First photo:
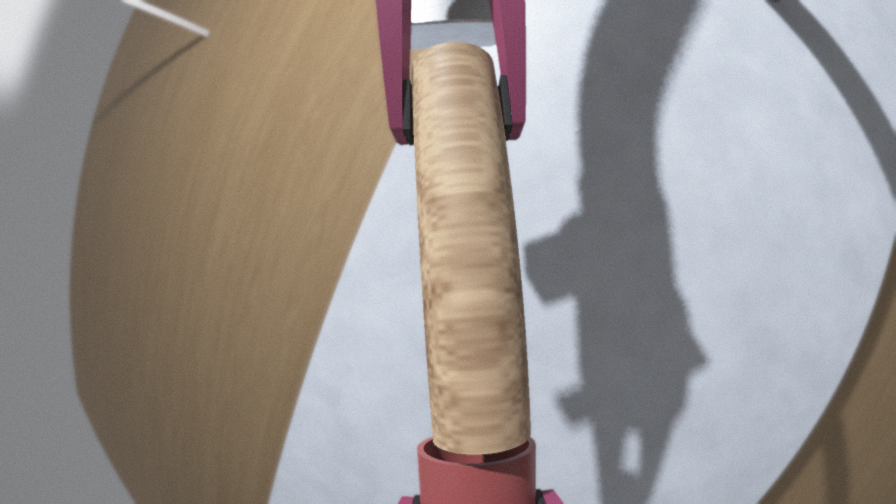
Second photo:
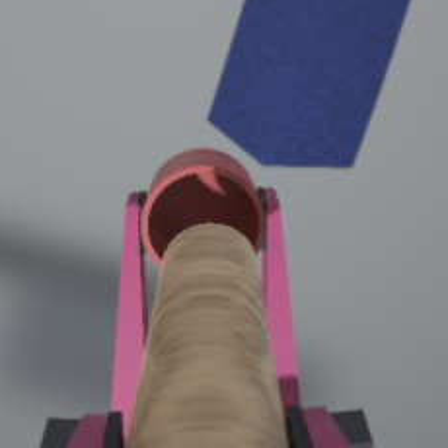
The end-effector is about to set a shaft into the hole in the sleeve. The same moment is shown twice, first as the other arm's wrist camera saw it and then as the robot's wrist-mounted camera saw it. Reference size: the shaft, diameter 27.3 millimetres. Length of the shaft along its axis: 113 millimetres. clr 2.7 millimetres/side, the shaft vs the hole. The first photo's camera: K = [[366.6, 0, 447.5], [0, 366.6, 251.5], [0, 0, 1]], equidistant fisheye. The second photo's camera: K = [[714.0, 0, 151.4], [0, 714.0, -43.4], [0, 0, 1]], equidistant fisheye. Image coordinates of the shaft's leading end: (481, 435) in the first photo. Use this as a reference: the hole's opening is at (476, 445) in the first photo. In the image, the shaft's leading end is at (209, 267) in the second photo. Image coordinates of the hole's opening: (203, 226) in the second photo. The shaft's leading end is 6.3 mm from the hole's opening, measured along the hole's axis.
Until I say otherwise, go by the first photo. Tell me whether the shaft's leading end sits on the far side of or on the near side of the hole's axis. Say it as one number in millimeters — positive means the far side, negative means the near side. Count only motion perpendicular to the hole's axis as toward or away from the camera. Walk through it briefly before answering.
The first photo: tip at (481, 435), hole at (476, 445)
The second photo: tip at (209, 267), hole at (203, 226)
Let g be the gap along the axis, d the offset away from the first photo's camera, and s the offset to the right in the first photo
s ≈ 1.8 mm
In the first photo it looks 2.6 mm out along the axis: 0.95 g + 0.32 d = 2.6
In the second photo it looks 12.2 mm out along the axis: 0.26 g - 0.96 d + 0.05 s = 12.2
Solving: g = 6.4 mm, d = -10.9 mm
Answer: -10.9
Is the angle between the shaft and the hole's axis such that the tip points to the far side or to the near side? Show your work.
If it were straight, the shaft would be seen about 73° from end-on
It's seen about 70° from end-on
Its back end leans 73 - 70 = 3° to the near side, so its tip points to the far side
Answer: Far side
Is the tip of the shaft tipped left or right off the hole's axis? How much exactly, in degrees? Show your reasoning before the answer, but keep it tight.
Tip at (481, 435)
50 mm back along its center line: (469, 258)
If it were straight, that would be at (473, 259)
The difference has a component of 4.2 px left
At about 3.59 px/mm, that's 4.2 / 3.59 = 1.2 mm
Its back end leans asin(1.2 / 50) = 1° that way, so its tip points right
Answer: 1° right
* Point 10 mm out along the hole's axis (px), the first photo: (475, 415)
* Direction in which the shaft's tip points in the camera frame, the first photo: [0.07, 0.99, -0.16]
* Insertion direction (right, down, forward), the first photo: [0.04, 0.98, -0.21]
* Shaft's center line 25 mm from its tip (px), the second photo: (209, 302)
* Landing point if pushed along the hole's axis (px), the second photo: (209, 260)
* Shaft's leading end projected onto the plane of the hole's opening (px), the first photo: (482, 456)
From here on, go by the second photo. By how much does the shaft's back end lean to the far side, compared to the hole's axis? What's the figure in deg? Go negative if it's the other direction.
3
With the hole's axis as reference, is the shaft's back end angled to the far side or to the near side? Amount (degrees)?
3° to the far side
